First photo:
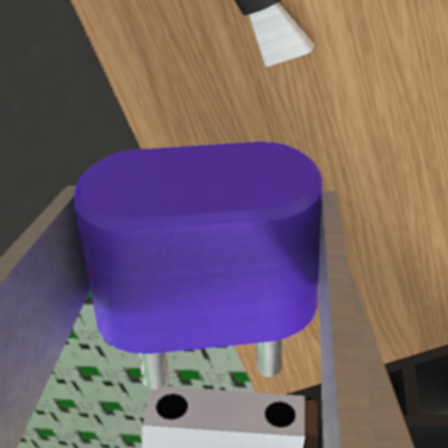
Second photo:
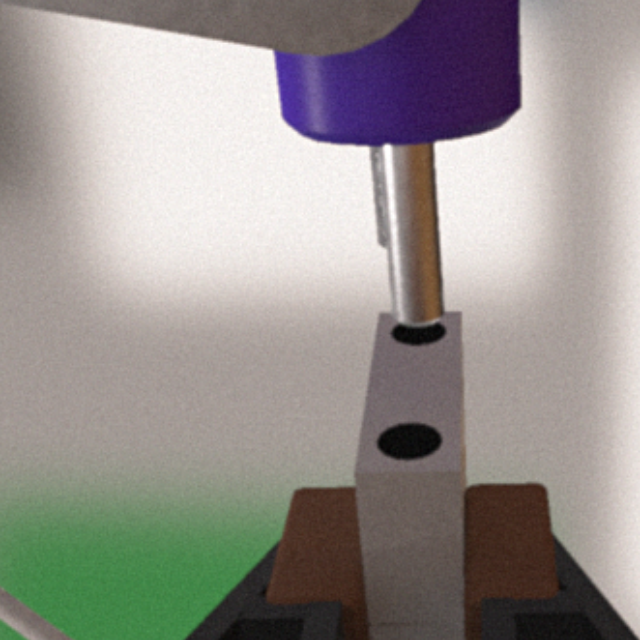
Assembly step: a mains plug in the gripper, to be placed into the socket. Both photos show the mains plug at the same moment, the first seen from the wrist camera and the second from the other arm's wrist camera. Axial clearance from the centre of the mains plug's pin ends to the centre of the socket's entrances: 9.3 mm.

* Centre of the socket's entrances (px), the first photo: (226, 410)
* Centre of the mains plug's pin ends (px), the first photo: (213, 374)
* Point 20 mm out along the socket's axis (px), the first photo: (234, 330)
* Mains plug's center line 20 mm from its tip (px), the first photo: (207, 288)
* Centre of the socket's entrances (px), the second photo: (414, 381)
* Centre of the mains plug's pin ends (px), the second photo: (408, 278)
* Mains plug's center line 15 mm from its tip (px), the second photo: (395, 111)
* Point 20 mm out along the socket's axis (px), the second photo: (402, 177)
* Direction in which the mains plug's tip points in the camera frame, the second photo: [0.04, 0.90, 0.43]
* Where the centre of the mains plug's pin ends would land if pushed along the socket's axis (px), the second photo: (413, 366)
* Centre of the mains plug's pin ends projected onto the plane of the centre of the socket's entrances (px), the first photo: (210, 410)
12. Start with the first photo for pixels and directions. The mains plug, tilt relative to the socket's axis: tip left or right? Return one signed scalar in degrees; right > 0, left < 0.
5.5
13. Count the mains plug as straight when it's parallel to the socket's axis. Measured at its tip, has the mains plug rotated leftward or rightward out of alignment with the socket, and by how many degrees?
Rightward, 5.5°
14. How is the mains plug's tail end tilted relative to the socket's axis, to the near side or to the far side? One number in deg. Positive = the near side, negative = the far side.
1.3
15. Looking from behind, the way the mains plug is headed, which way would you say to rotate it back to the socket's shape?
Clockwise.
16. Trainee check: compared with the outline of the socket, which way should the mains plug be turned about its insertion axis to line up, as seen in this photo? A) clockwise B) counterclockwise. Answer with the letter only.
A
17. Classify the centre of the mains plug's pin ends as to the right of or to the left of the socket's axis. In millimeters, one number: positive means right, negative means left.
-2.7
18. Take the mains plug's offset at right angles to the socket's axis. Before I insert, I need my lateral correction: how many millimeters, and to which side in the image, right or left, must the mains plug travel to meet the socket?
2.7 mm, right
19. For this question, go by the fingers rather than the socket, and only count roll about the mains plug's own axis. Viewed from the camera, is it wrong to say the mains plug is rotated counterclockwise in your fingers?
No
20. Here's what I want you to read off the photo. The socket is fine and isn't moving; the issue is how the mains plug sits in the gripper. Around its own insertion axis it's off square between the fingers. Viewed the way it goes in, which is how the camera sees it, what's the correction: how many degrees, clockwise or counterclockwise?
8.4 degrees clockwise
